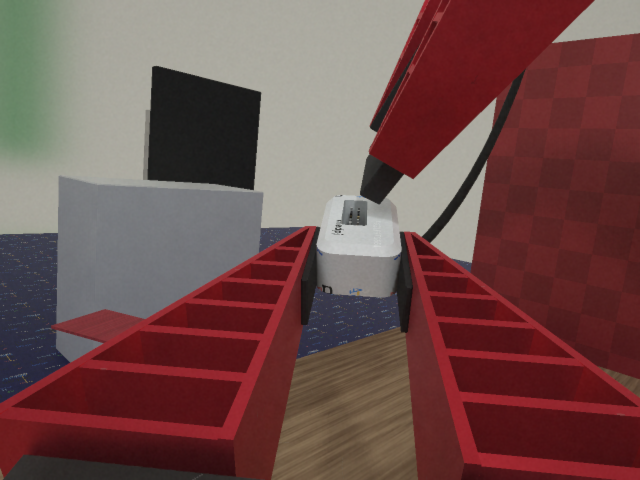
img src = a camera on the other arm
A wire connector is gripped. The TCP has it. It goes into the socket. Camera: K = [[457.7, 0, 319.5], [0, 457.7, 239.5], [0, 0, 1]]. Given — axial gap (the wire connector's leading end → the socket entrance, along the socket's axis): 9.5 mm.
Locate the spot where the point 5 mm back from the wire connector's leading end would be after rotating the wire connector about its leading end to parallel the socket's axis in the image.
[373, 166]

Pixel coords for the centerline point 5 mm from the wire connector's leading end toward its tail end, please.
[380, 170]

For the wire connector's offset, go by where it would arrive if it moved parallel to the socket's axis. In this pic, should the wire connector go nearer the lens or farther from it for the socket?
Nearer

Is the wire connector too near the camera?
No

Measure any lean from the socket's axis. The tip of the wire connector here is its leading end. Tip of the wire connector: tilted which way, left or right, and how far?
27° to the left

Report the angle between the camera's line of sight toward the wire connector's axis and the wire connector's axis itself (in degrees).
56

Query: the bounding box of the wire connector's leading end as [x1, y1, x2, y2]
[358, 157, 384, 205]

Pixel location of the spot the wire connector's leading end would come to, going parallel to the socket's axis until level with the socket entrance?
[370, 207]

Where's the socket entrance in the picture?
[354, 212]

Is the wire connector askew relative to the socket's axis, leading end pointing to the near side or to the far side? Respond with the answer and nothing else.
far side

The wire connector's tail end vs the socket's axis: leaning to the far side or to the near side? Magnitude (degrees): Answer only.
21° to the near side

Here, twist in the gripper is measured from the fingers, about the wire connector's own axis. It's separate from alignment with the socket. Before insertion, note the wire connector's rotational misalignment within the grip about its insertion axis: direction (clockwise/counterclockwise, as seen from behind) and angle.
Counterclockwise, 5°

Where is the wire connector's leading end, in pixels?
[372, 180]

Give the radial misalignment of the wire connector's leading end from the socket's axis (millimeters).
7
